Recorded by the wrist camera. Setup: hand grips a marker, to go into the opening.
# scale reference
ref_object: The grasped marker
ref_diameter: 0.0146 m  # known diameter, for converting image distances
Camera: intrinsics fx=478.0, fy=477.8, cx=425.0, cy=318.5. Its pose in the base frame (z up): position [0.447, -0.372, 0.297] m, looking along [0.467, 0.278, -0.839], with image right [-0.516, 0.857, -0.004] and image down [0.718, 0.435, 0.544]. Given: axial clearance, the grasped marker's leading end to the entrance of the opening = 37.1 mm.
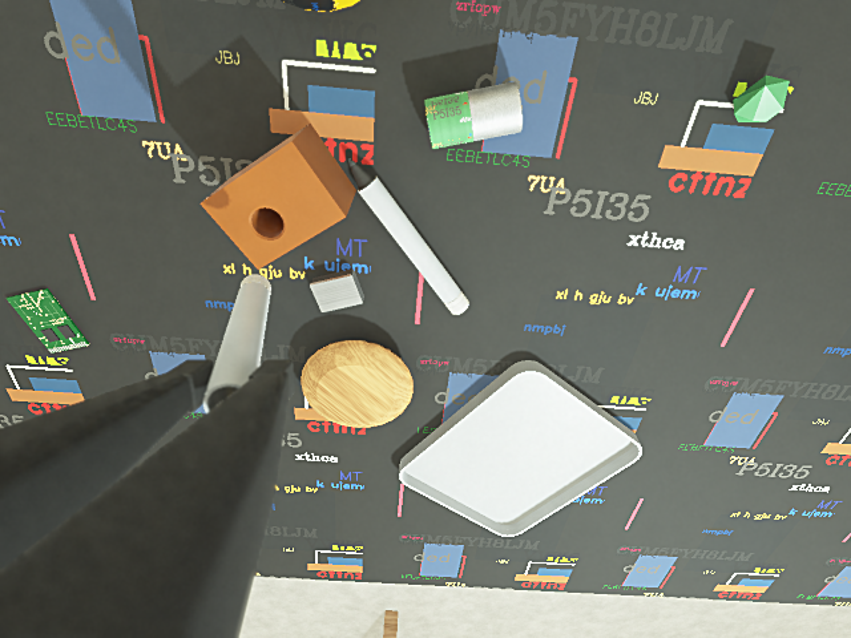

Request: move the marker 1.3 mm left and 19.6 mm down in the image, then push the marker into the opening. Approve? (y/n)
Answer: No. That move goes the wrong way. Swing the marker's back end 14° left and 9° down in the image, pivoting on its leading end. Move the marker 1.3 mm left and 19.6 mm up in the image. Then guide it straight in.
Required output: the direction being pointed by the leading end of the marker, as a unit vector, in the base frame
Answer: [0.25, -0.13, -0.96]
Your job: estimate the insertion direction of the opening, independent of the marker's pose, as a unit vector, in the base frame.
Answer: [0.00, 0.00, -1.00]
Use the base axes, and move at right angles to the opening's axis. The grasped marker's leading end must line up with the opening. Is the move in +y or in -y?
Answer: -y
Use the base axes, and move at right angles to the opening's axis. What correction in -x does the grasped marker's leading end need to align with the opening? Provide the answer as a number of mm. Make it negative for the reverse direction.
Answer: 16.1
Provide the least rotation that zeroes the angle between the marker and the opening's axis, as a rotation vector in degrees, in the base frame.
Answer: [7, 15, 0]
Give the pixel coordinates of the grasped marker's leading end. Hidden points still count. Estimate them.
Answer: [256, 287]
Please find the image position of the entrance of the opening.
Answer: [267, 223]
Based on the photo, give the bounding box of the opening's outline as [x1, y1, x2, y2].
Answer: [250, 208, 283, 238]
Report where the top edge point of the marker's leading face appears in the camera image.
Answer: [253, 275]
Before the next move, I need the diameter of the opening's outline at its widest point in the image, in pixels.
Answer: 34
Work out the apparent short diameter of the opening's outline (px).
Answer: 28
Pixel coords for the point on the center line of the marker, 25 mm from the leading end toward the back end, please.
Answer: [251, 305]
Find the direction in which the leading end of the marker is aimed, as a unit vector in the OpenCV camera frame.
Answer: [-0.24, -0.39, 0.89]
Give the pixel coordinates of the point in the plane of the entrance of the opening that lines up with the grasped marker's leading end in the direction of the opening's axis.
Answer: [275, 256]
